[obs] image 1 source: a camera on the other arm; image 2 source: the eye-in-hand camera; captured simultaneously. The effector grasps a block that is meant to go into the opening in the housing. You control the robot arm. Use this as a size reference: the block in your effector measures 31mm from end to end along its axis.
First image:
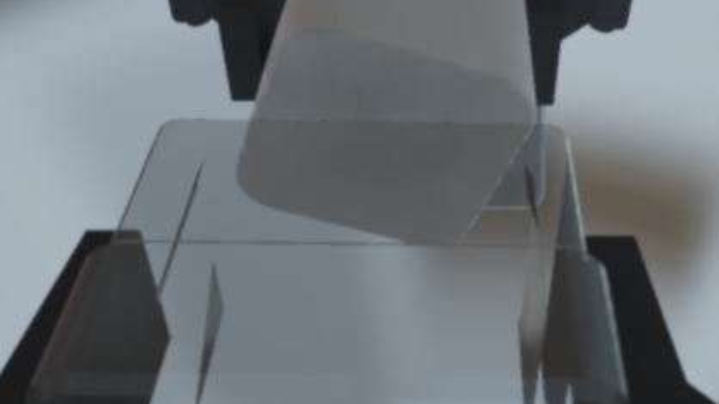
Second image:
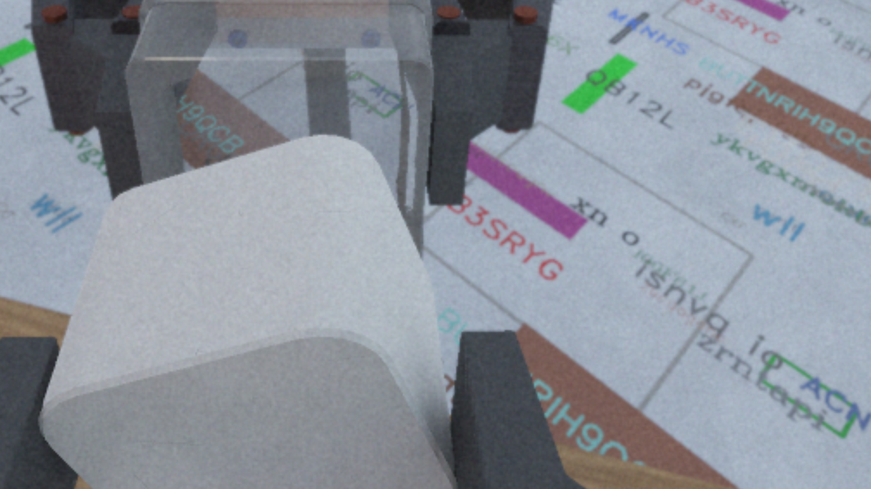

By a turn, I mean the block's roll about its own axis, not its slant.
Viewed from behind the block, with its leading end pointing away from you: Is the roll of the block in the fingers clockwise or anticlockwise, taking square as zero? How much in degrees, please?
20.2 deg anticlockwise
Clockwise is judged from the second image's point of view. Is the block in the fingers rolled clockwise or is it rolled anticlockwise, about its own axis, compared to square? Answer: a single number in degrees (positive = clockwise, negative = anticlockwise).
-20.2
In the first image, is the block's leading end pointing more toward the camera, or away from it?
toward
